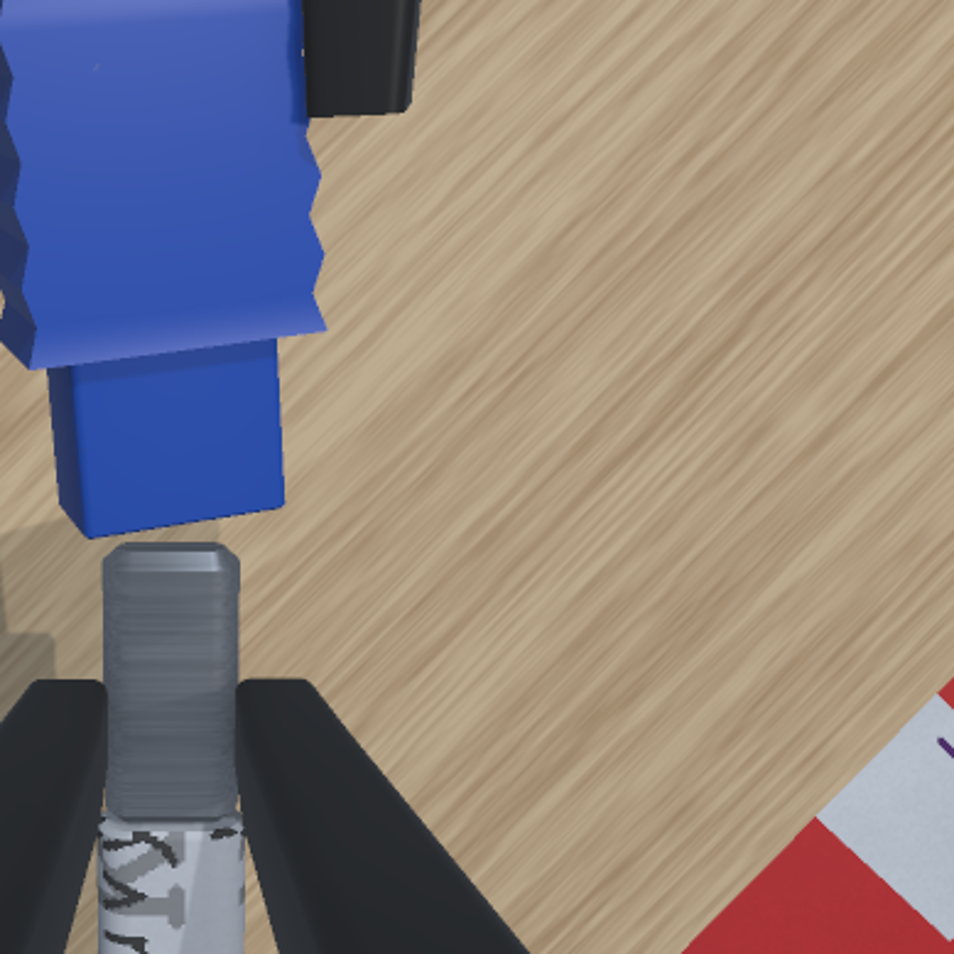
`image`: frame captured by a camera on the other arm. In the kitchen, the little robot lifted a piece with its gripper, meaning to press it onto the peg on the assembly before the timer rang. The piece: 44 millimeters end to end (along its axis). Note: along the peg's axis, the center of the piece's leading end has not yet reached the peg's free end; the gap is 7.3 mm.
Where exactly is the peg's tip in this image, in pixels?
(171, 546)
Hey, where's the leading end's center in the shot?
(170, 507)
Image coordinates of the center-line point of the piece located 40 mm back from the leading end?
(136, 31)
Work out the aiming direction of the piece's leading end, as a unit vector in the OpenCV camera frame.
[0.06, 0.96, 0.29]
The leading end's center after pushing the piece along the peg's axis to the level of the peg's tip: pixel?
(170, 586)
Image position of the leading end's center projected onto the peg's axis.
(171, 472)
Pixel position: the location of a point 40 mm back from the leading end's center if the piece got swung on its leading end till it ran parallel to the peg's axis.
(170, 30)
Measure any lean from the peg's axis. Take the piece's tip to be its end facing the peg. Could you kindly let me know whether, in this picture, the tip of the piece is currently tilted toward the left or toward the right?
The tip is tilted toward the right.
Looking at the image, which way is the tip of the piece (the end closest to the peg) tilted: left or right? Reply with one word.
right
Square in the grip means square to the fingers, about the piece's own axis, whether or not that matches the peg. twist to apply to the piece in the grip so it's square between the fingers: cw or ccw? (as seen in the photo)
cw
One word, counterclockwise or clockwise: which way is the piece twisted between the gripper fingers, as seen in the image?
counterclockwise
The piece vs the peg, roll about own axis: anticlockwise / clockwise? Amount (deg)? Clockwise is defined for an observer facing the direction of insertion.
Anticlockwise, 16.6°
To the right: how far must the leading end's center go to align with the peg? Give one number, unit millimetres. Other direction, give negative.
0
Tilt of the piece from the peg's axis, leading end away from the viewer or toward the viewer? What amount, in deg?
Away, 1.1°
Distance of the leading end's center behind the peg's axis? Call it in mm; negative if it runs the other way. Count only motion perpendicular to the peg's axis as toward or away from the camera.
-11
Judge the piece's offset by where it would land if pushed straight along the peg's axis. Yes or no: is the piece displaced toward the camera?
Yes
